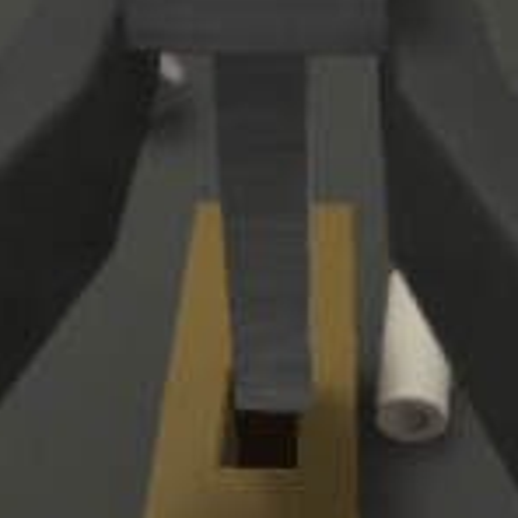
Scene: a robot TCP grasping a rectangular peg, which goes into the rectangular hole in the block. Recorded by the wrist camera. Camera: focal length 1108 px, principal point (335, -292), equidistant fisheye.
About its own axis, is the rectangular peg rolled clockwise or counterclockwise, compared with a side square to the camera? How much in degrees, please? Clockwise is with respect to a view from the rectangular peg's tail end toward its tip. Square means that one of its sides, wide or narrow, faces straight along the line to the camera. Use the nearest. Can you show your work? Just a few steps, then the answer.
Across its tip, its midline runs from (247, 365) to (306, 366)
Square to the camera, that would run from (247, 367) to (306, 365)
So it's rolled about 4° clockwise
Answer: clockwise, 4°

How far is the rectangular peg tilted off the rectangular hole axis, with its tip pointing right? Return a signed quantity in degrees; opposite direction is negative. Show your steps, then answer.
Tip at (276, 366)
30 mm back along its center line: (268, 158)
If it were straight, that would be at (268, 158)
The difference has a component of 0.0 px right
At about 10.32 px/mm, that's 0.0 / 10.32 = 0.0 mm
Its tail end leans asin(0.0 / 30) = 0° that way
Answer: 0

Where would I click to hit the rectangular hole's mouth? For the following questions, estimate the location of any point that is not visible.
(261, 416)

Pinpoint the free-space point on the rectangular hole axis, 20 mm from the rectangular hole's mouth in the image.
(254, 297)

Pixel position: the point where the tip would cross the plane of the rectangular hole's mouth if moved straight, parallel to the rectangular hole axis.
(279, 412)

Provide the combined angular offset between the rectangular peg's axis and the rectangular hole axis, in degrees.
0°
